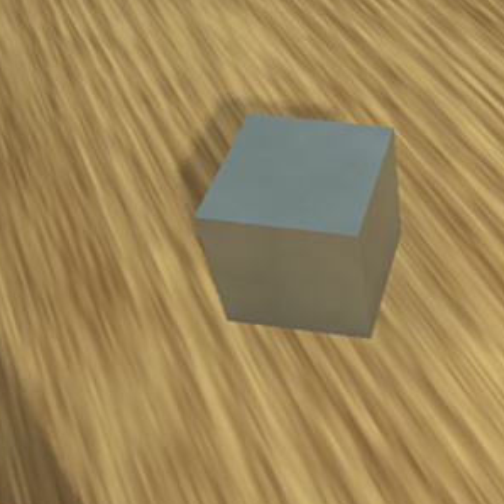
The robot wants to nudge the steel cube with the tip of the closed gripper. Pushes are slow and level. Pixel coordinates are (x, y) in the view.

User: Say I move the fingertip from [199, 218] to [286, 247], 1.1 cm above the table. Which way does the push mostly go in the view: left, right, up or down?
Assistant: right

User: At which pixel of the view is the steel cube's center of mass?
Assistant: [309, 225]

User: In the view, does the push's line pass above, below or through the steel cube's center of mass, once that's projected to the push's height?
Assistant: Through it

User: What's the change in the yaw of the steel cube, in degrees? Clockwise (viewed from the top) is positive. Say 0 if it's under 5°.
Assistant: 0
